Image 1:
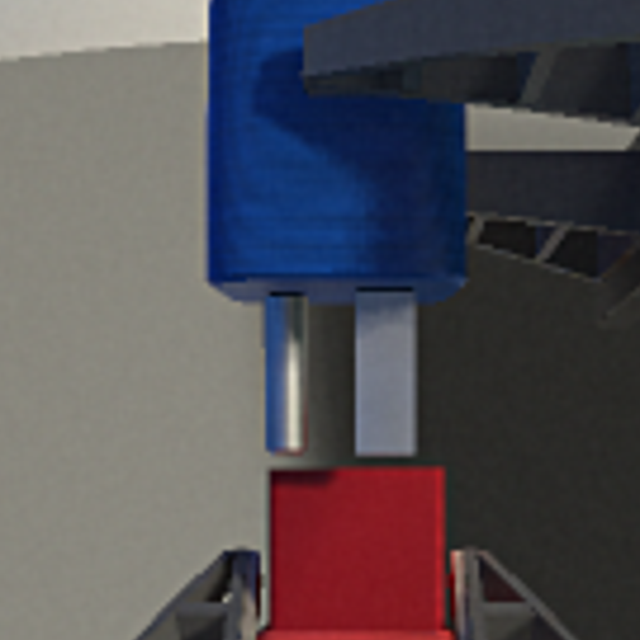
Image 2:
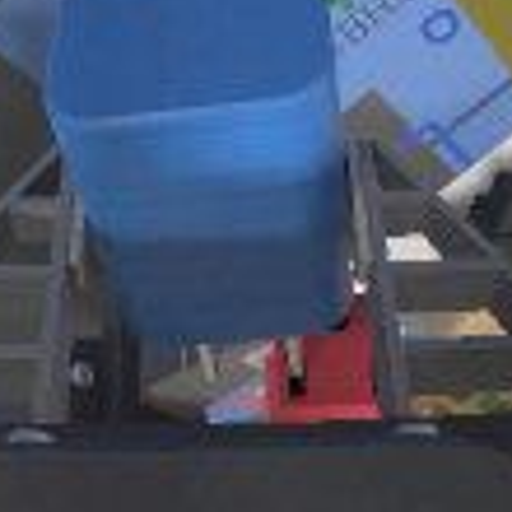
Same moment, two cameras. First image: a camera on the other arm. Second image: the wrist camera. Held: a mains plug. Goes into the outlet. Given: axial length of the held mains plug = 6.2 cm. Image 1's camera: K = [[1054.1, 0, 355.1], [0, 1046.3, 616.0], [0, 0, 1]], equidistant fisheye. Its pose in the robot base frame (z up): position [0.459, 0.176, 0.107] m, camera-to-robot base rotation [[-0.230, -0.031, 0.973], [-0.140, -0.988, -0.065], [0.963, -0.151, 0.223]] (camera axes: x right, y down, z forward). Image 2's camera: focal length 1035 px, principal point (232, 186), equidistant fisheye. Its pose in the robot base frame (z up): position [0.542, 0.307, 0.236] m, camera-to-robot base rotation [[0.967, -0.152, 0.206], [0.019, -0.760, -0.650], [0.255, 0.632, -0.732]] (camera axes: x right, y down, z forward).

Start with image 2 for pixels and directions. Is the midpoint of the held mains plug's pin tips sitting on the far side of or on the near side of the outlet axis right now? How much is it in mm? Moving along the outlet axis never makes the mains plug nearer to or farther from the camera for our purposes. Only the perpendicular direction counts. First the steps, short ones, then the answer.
Image 2: leading end at (253, 333), outlet at (336, 347)
Image 1: leading end at (338, 452), outlet at (355, 471)
Let g be the gap along the axis, d the offset away from image 2's camera, and s the offset to the right in image 2
s ≈ -13.0 mm
In image 2 it looks 0.2 mm out along the axis: 0.54 g + 0.84 d + 0.06 s = 0.2
In image 1 it looks 2.2 mm out along the axis: 1.0 g - 0.01 d - 0.05 s = 2.2
Solving: g = 1.6 mm, d = 0.2 mm
So: far side, 0.2 mm
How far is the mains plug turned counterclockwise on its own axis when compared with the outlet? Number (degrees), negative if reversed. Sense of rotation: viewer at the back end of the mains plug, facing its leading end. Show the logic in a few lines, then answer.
Across its leading end, its midline runs from (208, 337) to (298, 329)
Matched to the outlet, that would run from (208, 337) to (298, 329)
So it's rolled about 0°
So: 0
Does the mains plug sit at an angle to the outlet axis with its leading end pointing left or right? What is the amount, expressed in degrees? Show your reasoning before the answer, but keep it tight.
Leading end at (253, 333)
50 mm back along its center line: (203, 103)
If it were straight, that would be at (259, 99)
The difference has a component of 55.7 px left
At about 8.44 px/mm, that's 55.7 / 8.44 = 6.6 mm
Its back end leans asin(6.6 / 50) = 8° that way, so its leading end points right
So: right, 8 degrees
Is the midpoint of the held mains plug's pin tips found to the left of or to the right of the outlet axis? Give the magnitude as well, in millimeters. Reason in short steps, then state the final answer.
Leading end at (253, 333), outlet at (336, 347)
Gap along the axis ≈ 1.5 mm
Pushed straight in, it lands at (253, 338)
Its miss has a component of 83.5 px left
Scale that way ≈ 6.41 px/mm
Offset = 83.5 / 6.41 = 13.0 mm
So: left, 13.0 mm
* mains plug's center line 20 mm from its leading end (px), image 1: (338, 277)
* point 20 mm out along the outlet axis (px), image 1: (355, 315)
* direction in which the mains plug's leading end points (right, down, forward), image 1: [0.00, 0.98, 0.22]
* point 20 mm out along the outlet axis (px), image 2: (347, 270)
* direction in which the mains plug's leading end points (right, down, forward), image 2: [0.13, 0.65, 0.75]
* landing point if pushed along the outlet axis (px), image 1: (338, 465)
